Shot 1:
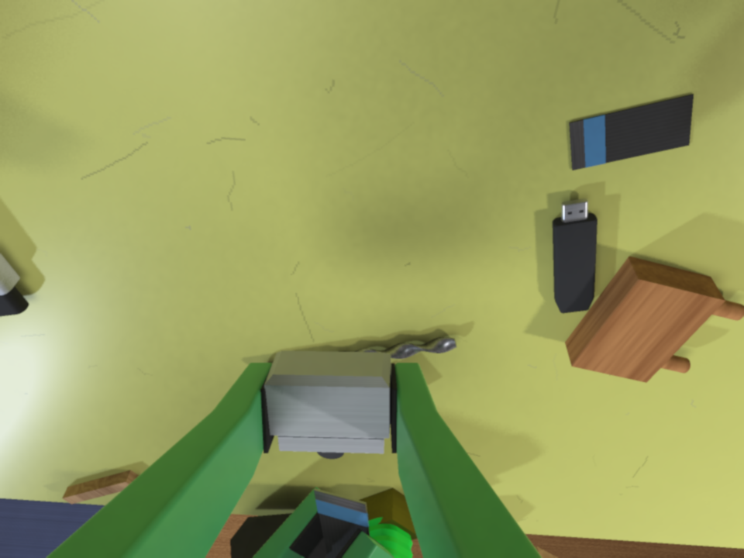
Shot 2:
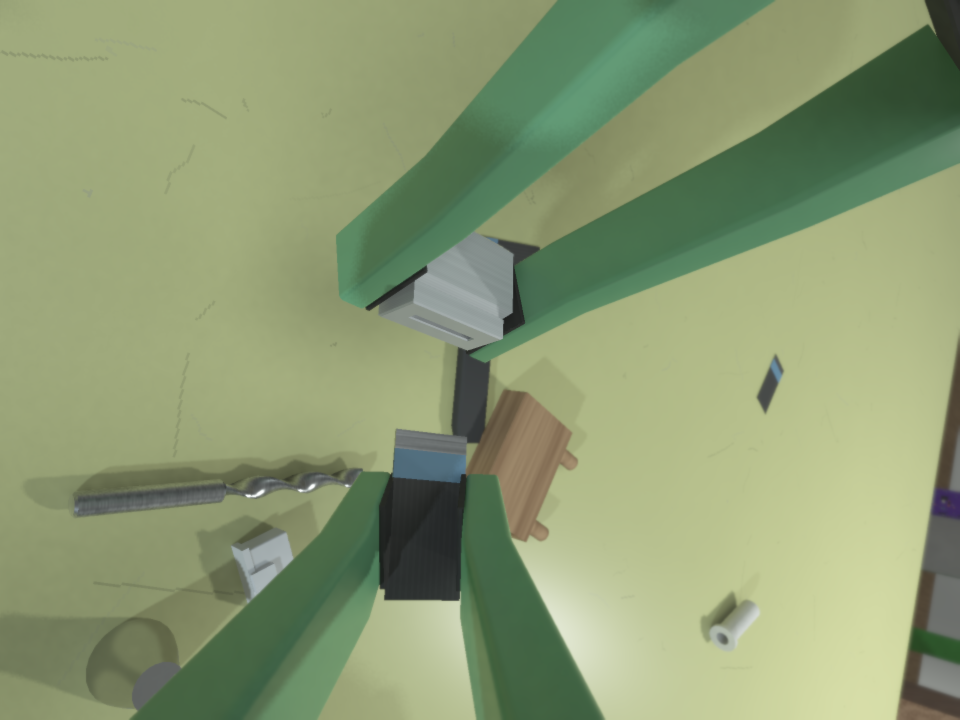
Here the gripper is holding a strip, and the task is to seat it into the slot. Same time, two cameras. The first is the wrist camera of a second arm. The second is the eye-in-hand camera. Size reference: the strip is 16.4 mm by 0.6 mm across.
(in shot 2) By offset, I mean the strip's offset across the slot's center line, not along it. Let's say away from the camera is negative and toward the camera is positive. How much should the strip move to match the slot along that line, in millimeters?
+2 mm

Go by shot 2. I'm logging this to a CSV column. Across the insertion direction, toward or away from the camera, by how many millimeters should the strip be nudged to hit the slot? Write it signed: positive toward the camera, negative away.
2

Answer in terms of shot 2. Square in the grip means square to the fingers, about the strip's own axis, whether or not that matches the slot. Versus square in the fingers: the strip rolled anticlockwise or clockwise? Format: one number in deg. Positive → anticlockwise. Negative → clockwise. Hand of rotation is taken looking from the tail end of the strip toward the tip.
-28

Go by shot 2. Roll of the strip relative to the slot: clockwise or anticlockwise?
anticlockwise

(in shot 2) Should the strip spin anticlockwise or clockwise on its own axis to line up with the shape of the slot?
clockwise

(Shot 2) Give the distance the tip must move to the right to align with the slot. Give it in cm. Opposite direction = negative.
+0.1

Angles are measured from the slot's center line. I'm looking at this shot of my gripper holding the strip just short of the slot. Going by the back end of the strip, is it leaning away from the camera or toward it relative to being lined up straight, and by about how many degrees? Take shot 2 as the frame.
Away from the camera, 5°

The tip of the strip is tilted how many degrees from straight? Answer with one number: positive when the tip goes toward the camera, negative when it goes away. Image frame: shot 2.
+5°
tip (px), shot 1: (339, 496)
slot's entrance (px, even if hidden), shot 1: (333, 438)
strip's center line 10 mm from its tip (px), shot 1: (343, 519)
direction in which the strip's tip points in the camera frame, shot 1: [-0.07, -0.87, -0.49]
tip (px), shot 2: (432, 433)
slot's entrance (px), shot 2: (442, 328)
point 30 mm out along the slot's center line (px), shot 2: (436, 462)
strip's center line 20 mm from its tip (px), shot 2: (426, 529)
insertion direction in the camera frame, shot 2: [0.02, -0.94, 0.34]
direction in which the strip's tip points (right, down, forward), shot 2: [0.04, -0.97, 0.25]
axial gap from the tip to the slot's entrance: 2.3 cm
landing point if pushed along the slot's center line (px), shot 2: (437, 331)
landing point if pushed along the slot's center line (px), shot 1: (336, 432)

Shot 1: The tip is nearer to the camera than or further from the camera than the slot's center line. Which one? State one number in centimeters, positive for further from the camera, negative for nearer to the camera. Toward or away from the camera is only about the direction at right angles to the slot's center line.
+0.2

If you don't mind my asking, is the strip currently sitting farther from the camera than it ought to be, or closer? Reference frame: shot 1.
farther
